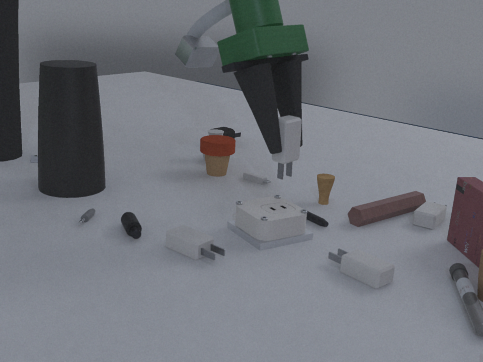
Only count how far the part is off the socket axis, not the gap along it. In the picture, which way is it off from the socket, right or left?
right
